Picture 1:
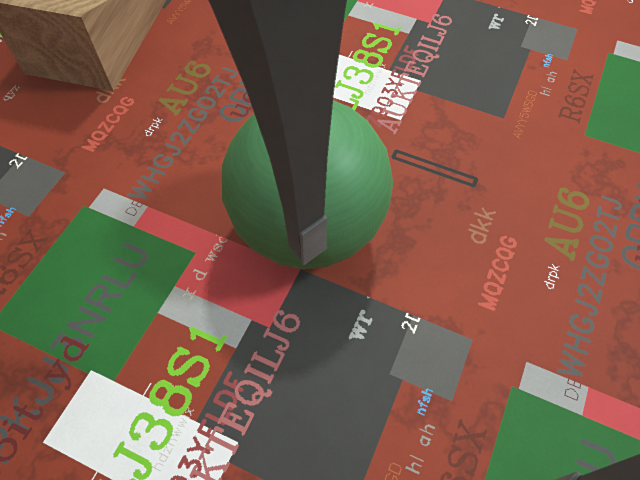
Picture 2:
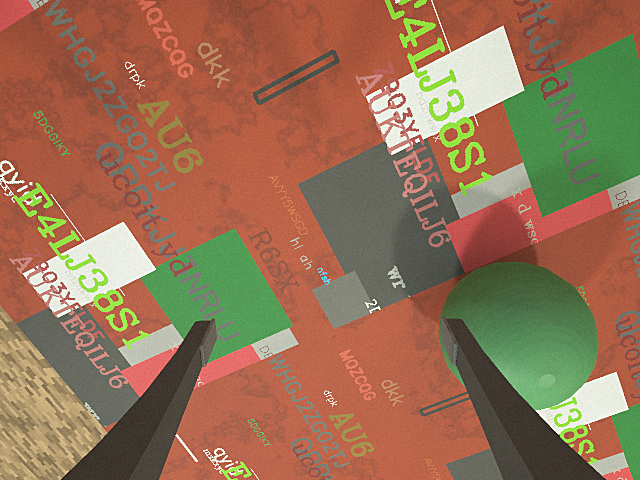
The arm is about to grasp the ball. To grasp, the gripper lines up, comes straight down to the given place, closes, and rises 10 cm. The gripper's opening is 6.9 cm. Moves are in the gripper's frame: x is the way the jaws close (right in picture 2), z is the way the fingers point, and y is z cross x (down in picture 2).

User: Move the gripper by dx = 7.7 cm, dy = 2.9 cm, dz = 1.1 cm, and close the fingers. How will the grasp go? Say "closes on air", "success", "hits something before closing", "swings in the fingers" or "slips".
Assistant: closes on air

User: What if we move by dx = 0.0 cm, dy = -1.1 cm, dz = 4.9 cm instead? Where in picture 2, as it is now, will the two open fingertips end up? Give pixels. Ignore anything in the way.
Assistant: (241, 238) and (413, 236)

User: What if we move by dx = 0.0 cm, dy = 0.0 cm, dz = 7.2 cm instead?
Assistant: (251, 244) and (402, 242)

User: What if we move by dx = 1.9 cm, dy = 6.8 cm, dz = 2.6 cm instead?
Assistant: (292, 438) and (459, 437)

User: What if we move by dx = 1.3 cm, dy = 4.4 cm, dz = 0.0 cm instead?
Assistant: (266, 439) and (469, 438)

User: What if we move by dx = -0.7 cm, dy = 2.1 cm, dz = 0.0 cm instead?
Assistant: (200, 384) and (413, 383)

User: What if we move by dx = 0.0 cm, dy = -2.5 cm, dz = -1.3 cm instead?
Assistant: (195, 270) and (460, 267)
